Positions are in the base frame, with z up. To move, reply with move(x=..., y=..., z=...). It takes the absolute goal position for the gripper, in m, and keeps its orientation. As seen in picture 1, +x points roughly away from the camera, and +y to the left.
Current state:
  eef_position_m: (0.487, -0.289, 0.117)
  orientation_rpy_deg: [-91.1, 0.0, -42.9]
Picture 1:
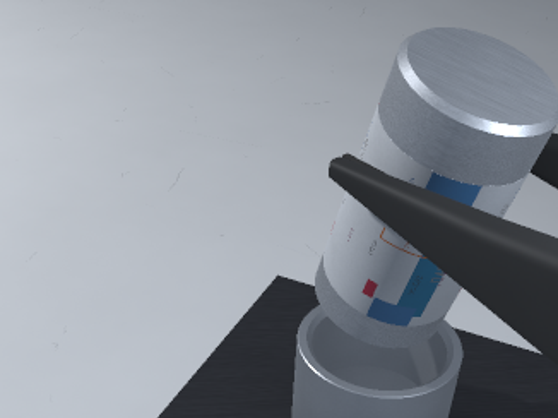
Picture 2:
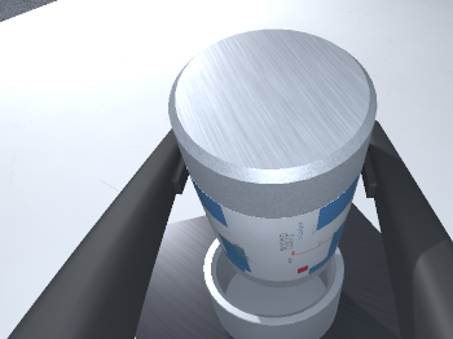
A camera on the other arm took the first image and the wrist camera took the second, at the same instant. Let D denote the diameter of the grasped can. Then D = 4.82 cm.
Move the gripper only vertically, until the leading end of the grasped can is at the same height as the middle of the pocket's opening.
move(x=0.487, y=-0.289, z=0.103)
